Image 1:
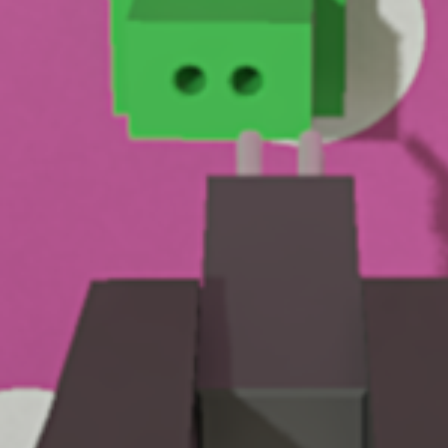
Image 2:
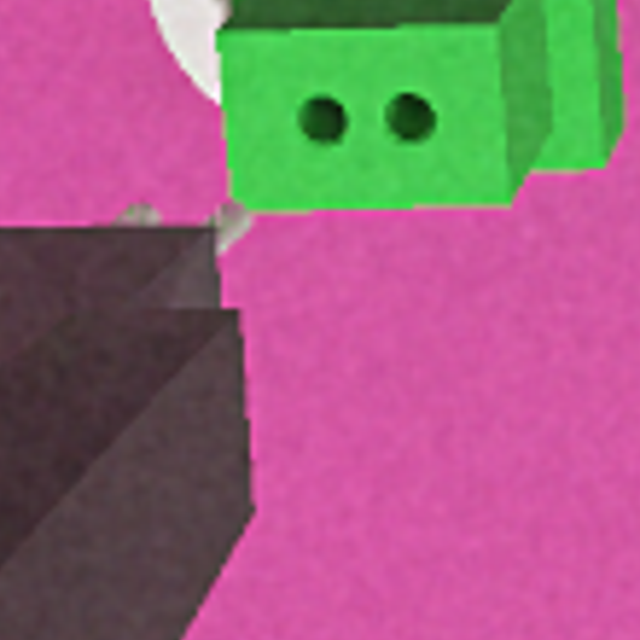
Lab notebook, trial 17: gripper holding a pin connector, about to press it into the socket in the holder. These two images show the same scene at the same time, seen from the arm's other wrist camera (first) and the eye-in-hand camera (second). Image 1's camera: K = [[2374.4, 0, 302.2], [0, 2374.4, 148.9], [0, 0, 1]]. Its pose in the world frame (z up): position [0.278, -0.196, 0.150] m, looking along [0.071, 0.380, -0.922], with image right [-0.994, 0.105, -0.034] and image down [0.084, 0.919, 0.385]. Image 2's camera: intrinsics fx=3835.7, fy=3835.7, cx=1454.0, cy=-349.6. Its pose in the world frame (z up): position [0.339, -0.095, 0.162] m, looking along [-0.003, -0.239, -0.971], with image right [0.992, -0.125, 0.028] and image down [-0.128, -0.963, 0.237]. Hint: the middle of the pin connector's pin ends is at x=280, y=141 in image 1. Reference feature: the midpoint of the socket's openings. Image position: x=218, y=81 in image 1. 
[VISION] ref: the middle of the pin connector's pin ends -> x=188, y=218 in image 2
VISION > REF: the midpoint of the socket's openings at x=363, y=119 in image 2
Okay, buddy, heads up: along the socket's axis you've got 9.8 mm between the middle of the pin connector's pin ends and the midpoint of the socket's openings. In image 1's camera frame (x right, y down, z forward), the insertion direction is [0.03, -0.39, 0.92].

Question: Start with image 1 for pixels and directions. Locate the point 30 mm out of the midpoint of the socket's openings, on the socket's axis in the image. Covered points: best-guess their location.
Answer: x=178, y=297

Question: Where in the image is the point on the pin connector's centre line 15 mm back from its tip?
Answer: x=281, y=275

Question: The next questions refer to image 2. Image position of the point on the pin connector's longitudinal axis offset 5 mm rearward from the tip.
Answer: x=141, y=259

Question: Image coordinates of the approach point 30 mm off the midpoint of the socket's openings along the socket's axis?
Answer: x=137, y=444

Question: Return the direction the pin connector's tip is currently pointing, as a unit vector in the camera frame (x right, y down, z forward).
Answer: [0.02, -0.15, 0.99]

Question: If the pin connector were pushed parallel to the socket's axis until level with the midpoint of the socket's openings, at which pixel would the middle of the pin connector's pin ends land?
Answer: x=259, y=126

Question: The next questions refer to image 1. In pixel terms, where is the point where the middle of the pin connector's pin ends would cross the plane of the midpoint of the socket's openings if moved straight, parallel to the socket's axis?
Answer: x=287, y=80

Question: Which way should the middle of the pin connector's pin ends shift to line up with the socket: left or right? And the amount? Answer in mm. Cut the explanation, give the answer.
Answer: 4.1 mm left

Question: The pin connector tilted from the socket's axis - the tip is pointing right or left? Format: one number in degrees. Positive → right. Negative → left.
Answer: -3

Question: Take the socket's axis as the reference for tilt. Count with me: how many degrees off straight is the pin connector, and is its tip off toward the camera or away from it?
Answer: 5 degrees, toward the camera.

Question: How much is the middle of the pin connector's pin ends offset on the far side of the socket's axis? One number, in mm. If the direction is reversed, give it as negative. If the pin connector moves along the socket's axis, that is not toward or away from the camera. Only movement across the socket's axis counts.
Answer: -0.8
